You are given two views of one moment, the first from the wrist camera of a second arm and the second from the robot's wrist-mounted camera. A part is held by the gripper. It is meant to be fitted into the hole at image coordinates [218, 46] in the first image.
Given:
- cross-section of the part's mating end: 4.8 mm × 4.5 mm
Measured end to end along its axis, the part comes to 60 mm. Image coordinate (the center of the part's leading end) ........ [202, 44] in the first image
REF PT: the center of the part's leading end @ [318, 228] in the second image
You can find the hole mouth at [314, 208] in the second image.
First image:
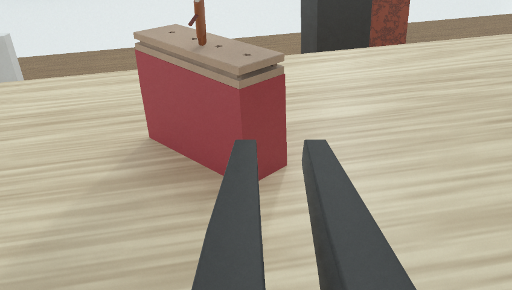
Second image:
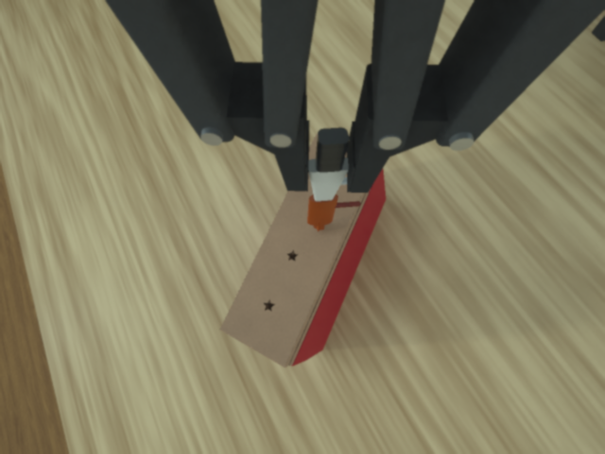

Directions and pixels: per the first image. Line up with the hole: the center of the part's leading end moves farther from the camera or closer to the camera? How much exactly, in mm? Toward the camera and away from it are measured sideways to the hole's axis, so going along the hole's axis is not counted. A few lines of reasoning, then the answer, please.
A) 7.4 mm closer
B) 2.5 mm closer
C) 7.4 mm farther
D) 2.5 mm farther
The first image: tip at [202, 44], hole at [218, 46]
The second image: tip at [318, 228], hole at [314, 208]
Let g be the gap along the axis, d the offset away from the first image's camera, and s the offset to the right in the first image
s ≈ -9.3 mm
In the first image it looks 1.1 mm out along the axis: 0.96 g + 0.26 d + 0.01 s = 1.1
In the second image it looks -2.9 mm across the axis (right is positive): -1.0 d + 0.04 s = -2.9
Solving: g = 0.6 mm, d = 2.5 mm
Answer: B
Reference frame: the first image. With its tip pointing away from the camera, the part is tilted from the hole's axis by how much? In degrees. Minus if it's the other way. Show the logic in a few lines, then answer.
If it were straight, the part would be seen about 75° from end-on
It's seen about 58° from end-on
Its tail end leans 75 - 58 = 17° closer to the camera, so its tip points farther from the camera
Answer: 17
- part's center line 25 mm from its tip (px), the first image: [199, 3]
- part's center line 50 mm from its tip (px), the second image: [329, 159]
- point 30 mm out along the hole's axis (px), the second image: [297, 180]
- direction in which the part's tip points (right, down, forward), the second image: [-0.02, 0.41, 0.91]
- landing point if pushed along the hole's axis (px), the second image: [319, 228]
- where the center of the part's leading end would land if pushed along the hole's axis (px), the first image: [202, 45]
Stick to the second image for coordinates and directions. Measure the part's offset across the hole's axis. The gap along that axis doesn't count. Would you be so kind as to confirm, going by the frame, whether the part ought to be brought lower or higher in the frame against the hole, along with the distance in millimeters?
Higher, 9.4 mm
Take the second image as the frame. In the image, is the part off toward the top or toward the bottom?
Bottom
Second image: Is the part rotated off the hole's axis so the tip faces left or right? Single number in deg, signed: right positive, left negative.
-15
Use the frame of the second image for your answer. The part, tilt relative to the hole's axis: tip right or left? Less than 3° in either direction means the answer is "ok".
left
